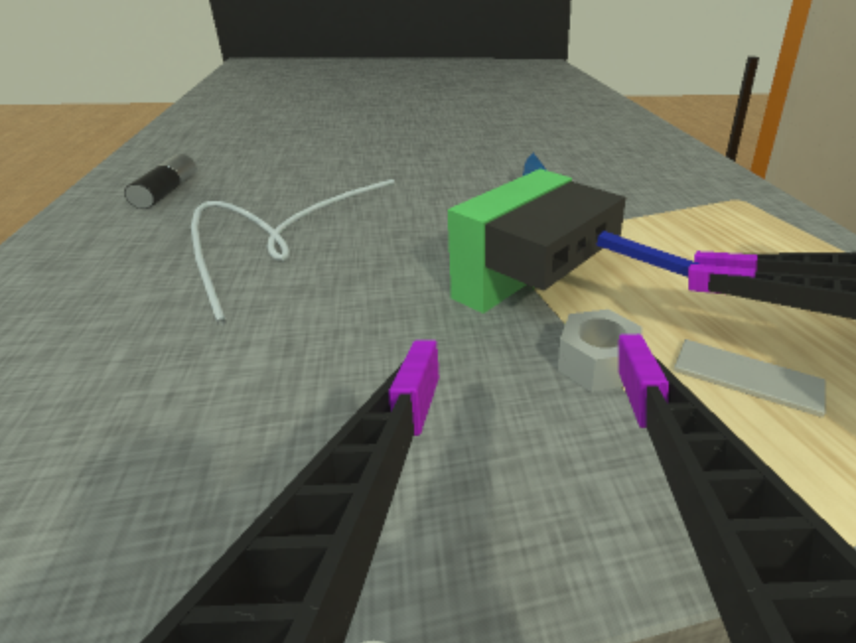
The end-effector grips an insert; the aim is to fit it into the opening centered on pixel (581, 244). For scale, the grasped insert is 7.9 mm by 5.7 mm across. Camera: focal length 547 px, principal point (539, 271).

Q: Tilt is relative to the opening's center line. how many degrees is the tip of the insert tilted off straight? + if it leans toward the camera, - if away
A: +8°

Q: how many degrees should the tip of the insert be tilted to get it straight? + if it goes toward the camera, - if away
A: -8°

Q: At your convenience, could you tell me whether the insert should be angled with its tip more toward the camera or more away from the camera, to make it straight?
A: Away

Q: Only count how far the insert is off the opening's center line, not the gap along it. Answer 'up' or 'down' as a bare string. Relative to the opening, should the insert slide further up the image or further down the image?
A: down

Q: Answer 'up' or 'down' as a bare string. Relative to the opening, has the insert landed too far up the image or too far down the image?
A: up
